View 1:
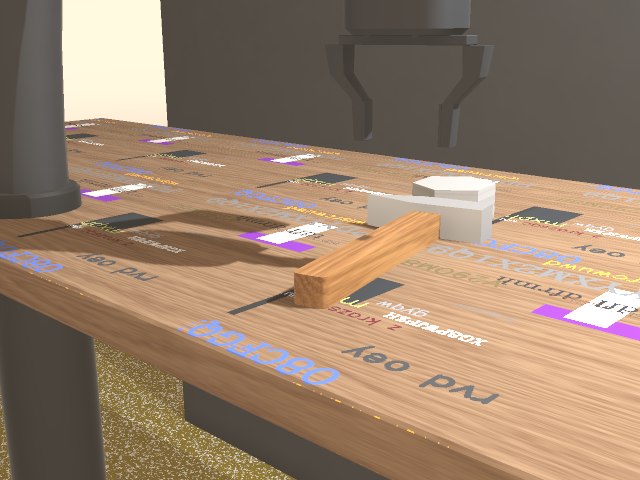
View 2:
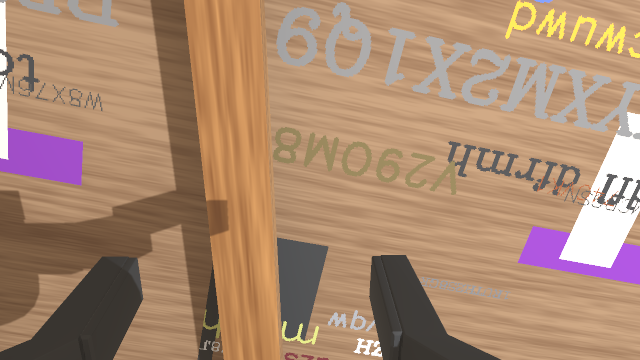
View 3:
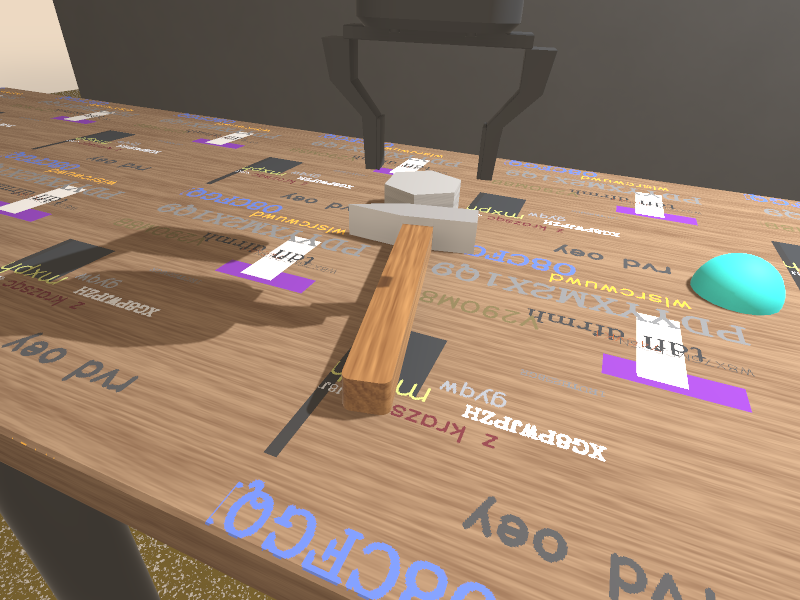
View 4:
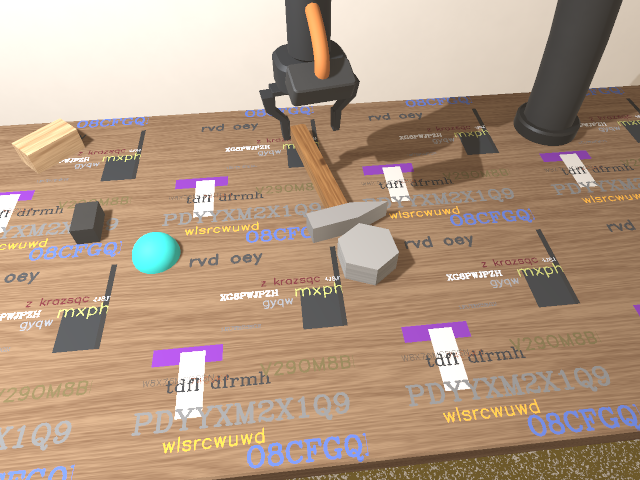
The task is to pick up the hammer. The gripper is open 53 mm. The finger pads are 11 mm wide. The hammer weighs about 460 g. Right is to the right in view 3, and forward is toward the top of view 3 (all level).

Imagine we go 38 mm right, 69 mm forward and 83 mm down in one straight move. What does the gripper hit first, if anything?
The hammer
